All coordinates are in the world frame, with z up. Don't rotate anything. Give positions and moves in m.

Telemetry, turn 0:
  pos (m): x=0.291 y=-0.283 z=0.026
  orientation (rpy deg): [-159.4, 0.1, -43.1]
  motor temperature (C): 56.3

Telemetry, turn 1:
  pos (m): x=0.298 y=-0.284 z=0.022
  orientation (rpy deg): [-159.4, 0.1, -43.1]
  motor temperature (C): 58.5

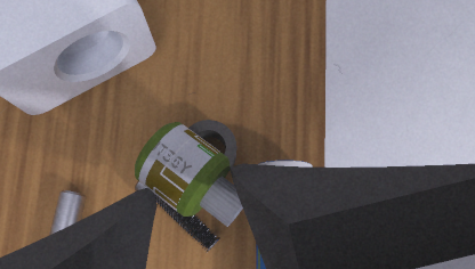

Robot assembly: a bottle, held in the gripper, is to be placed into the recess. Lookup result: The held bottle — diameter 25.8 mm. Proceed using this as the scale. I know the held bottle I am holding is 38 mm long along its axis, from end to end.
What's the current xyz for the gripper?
x=0.298 y=-0.284 z=0.022
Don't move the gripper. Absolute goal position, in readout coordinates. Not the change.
x=0.298 y=-0.284 z=0.022
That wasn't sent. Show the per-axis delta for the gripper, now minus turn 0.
x=0.007 y=-0.001 z=-0.004
